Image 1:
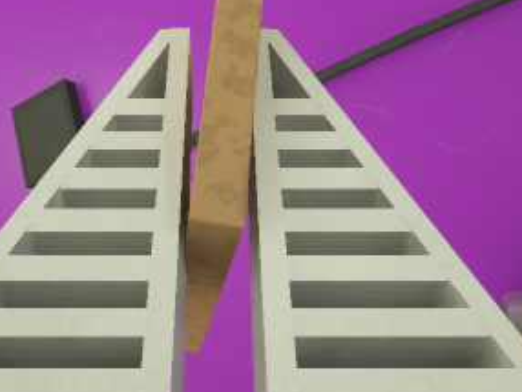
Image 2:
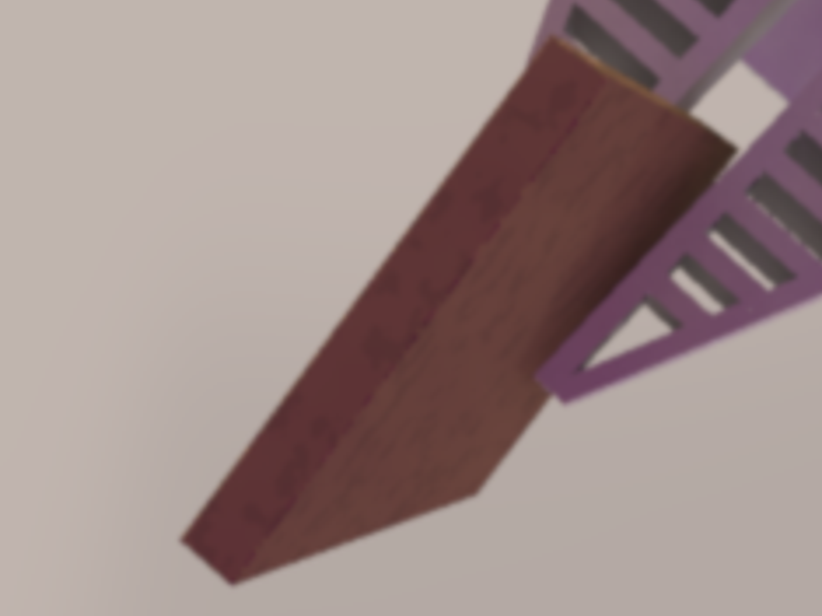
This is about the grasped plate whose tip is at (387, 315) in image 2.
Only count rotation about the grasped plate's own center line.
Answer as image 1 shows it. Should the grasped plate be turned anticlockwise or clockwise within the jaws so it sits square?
anticlockwise
